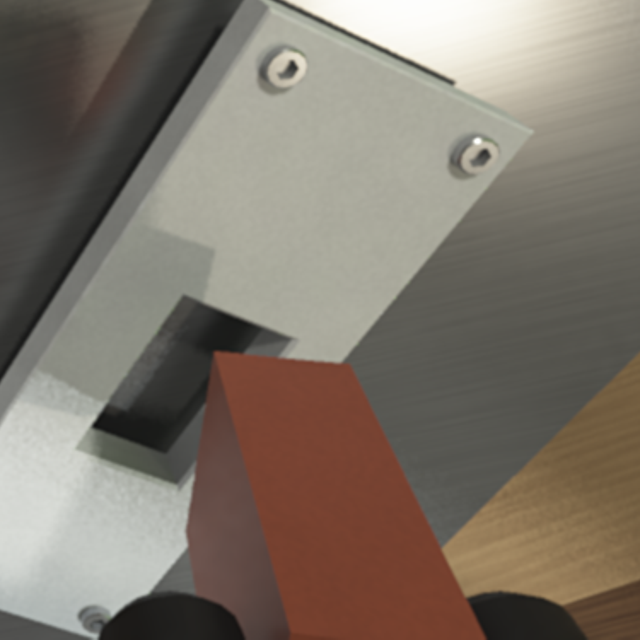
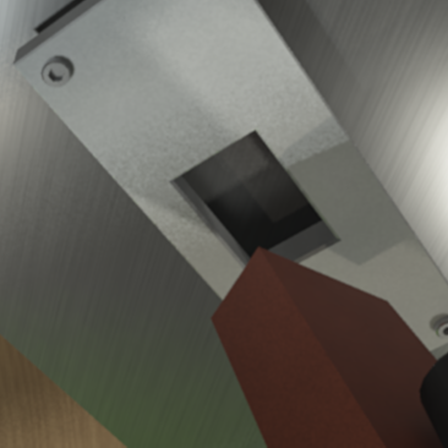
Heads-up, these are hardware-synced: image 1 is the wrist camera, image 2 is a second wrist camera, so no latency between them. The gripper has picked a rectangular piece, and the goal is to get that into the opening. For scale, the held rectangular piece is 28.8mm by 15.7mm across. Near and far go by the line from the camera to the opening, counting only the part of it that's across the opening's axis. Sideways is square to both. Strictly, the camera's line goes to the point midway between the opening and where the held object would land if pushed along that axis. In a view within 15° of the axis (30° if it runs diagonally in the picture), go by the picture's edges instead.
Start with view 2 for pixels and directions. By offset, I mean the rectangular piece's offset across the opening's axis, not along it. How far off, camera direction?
9 mm too far from the camera.

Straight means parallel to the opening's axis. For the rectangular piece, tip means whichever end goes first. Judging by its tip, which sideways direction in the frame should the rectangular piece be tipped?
Right

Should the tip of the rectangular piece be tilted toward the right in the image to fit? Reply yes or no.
yes

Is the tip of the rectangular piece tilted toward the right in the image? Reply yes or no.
no

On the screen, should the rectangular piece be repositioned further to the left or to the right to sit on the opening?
It should be repositioned further to the left.

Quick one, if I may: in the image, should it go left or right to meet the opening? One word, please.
left

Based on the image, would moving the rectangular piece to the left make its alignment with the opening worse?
No

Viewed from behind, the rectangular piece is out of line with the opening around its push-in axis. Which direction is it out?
Counterclockwise

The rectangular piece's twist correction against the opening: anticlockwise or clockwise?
The twist correction is clockwise.

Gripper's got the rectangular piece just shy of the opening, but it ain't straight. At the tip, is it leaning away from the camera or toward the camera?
Away

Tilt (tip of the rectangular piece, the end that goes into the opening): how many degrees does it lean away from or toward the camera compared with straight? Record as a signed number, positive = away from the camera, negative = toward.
2°
